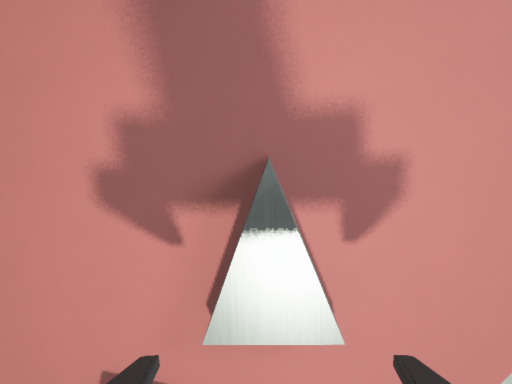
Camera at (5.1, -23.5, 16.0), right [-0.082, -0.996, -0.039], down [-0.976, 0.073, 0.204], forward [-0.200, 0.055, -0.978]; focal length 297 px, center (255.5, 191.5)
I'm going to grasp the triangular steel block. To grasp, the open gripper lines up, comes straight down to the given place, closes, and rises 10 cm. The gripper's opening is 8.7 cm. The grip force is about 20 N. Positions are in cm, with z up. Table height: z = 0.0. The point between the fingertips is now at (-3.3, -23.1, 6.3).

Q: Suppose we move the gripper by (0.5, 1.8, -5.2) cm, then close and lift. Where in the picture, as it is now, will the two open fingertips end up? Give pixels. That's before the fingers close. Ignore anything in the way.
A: (159, 282) and (318, 280)

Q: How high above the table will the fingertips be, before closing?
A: 1.1 cm

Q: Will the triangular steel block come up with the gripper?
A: No.

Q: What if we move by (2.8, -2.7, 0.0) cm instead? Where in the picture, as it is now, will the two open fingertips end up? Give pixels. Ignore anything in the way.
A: (223, 289) and (474, 286)

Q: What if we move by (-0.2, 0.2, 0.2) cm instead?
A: (154, 368) and (390, 368)
